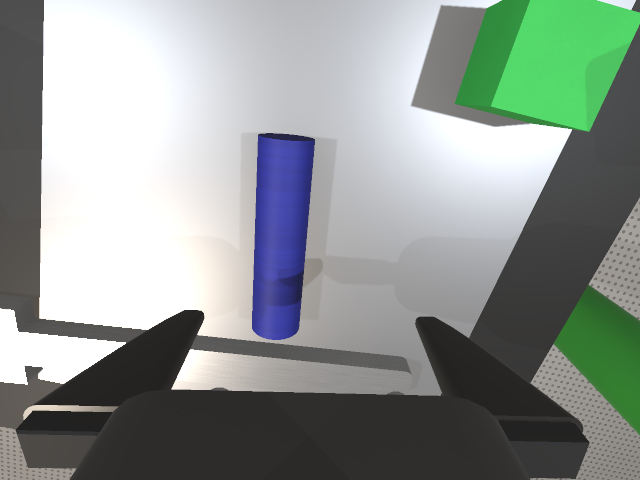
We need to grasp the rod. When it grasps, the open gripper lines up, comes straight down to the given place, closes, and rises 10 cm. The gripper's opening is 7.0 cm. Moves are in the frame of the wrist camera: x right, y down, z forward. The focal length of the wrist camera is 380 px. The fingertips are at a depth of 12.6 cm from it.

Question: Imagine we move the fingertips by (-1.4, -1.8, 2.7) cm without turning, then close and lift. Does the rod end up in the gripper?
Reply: No

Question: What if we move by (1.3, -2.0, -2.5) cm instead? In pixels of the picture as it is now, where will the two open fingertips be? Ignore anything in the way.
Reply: (224, 259) and (487, 267)

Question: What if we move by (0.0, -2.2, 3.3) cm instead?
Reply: (228, 247) and (395, 252)
